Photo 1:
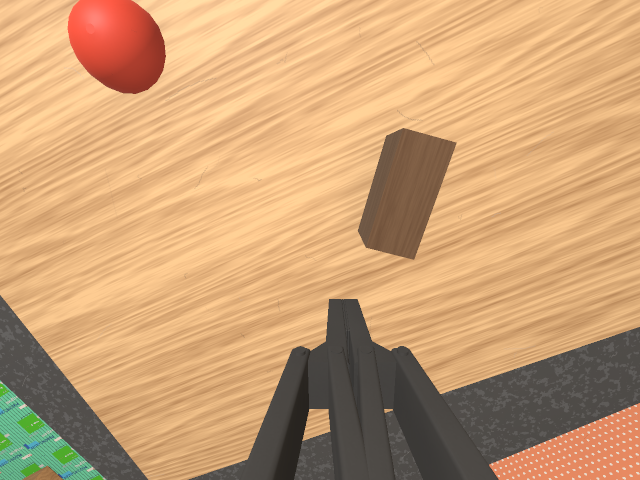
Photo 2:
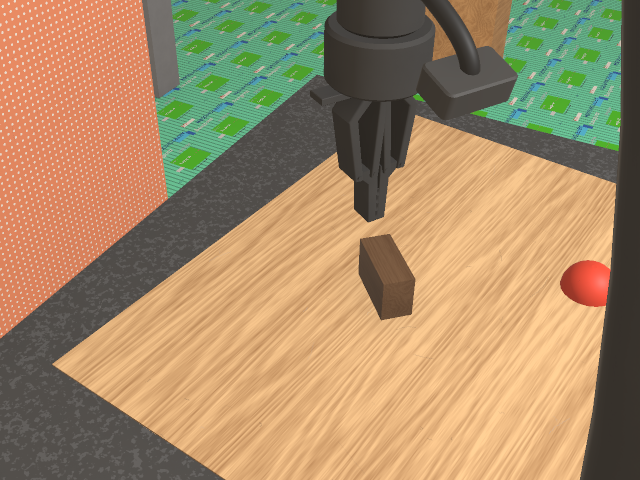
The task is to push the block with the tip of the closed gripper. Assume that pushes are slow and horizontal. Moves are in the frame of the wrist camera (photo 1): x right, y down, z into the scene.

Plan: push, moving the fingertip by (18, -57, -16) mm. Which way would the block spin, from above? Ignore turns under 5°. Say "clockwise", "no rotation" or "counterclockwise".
clockwise

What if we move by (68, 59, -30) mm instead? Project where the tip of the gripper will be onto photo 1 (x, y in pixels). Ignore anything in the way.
(486, 452)

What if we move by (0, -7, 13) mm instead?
(341, 300)

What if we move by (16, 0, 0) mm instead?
(369, 316)

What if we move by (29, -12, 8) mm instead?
(387, 293)
